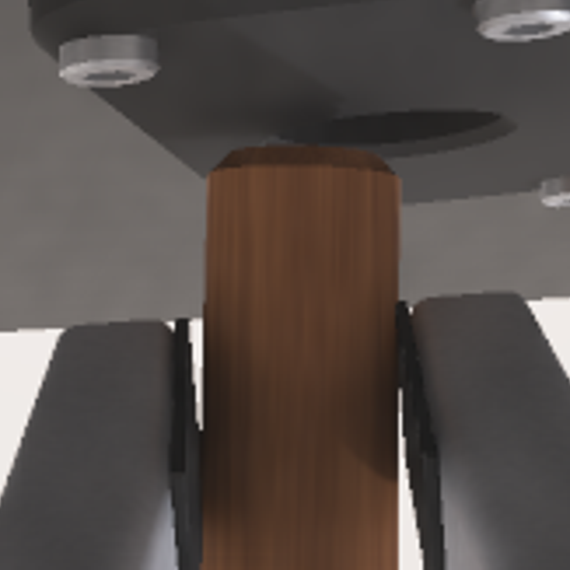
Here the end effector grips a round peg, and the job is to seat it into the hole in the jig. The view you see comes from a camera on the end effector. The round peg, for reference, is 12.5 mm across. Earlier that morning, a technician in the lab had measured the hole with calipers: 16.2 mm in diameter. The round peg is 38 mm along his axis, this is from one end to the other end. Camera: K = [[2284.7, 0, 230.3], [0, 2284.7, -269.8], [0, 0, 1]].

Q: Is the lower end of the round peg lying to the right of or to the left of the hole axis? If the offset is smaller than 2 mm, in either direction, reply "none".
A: Left
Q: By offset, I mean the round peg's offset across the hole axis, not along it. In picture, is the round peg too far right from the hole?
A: No
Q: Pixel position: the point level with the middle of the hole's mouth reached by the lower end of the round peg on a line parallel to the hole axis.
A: (300, 116)
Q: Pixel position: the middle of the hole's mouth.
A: (389, 136)
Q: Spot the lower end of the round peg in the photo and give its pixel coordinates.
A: (303, 154)
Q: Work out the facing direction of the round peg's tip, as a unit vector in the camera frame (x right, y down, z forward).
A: [0.02, -0.95, 0.30]
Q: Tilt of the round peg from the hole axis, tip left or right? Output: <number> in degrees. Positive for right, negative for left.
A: 6
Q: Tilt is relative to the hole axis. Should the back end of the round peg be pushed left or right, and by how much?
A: Right, 6°
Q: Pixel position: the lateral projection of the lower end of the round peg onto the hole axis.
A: (393, 172)
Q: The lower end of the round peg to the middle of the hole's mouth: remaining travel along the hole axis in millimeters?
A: 2.5 mm
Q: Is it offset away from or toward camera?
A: Toward
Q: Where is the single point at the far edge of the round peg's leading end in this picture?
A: (306, 163)
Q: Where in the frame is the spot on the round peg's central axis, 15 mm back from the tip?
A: (300, 393)
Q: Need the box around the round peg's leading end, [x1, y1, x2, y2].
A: [230, 145, 377, 163]
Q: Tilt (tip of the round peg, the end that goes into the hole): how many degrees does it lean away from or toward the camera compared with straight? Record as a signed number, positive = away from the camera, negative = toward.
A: -3°
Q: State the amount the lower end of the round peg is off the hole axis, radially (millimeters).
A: 11.7
